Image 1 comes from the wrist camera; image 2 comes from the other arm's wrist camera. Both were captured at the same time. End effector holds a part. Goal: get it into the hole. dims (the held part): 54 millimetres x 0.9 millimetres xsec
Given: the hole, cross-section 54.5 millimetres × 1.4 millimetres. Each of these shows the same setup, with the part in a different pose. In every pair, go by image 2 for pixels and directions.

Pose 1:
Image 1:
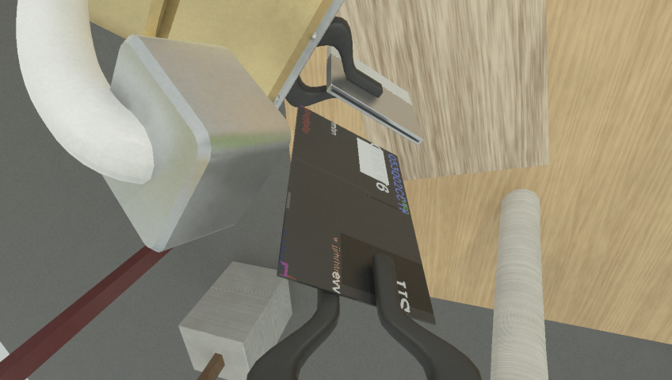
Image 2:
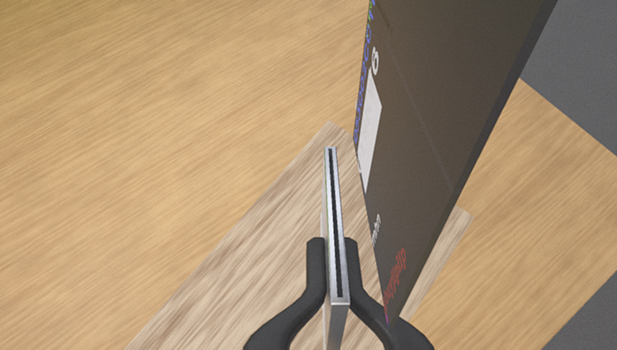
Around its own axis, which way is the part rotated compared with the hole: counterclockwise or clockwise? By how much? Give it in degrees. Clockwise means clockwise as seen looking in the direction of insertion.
counterclockwise, 1°
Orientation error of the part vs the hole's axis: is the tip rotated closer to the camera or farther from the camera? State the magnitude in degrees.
0°
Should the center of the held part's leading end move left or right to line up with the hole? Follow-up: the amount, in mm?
left, 9 mm
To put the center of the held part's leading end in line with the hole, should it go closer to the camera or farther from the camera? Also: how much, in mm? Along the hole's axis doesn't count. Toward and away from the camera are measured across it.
farther, 11 mm

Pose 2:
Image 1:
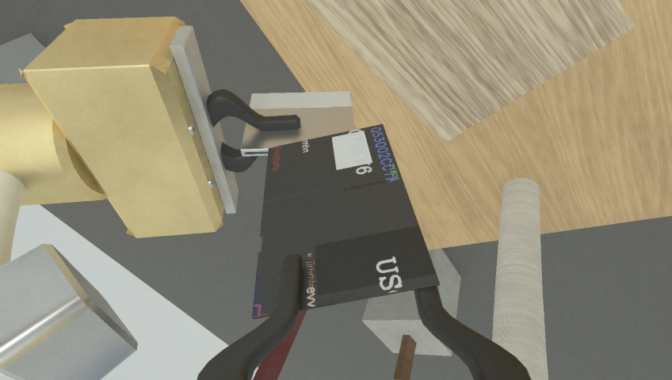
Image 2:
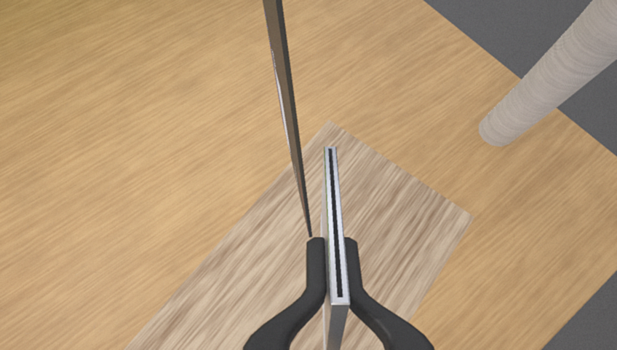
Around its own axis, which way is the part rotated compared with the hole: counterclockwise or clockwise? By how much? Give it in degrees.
counterclockwise, 11°
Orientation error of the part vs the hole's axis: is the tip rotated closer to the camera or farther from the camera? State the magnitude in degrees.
closer, 2°
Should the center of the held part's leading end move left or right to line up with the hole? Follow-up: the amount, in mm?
right, 12 mm
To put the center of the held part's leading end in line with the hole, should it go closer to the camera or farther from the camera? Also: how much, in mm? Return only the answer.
closer, 12 mm
